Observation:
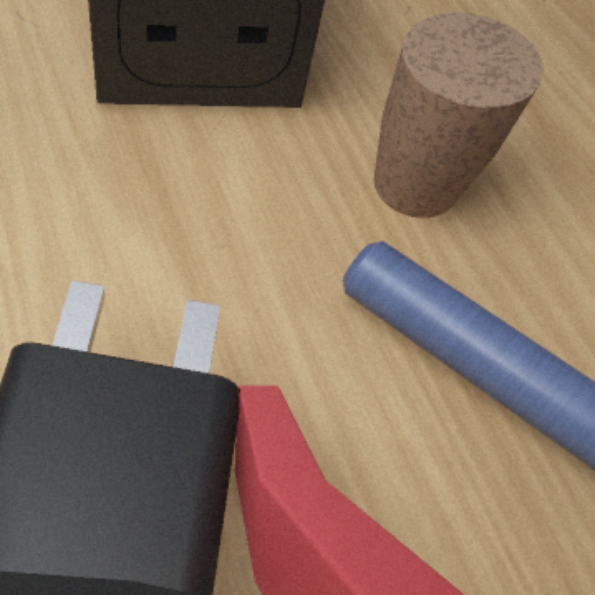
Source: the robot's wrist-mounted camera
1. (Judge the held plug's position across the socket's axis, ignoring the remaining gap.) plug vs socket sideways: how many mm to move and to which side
12 mm, right

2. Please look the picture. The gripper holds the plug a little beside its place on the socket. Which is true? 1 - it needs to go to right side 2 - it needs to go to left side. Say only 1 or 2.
1

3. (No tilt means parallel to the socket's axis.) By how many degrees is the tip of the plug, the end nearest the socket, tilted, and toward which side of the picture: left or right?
10° to the right
